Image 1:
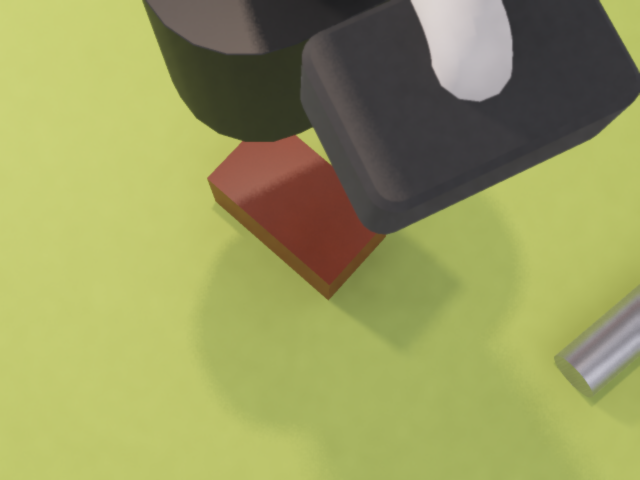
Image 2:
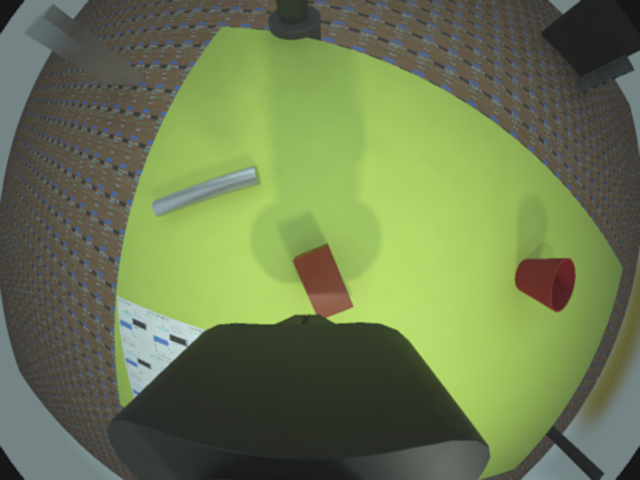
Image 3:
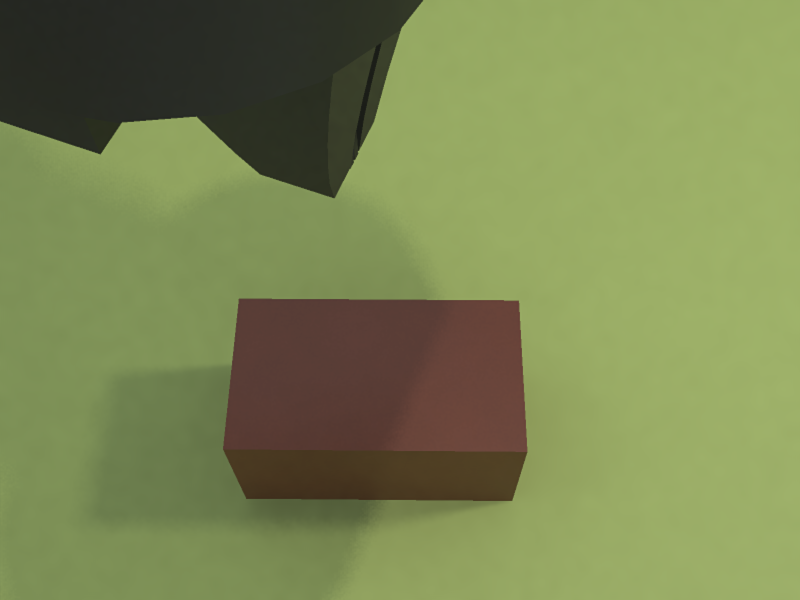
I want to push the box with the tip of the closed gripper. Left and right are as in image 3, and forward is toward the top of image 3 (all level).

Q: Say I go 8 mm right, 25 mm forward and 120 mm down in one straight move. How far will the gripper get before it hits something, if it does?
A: About 116 mm
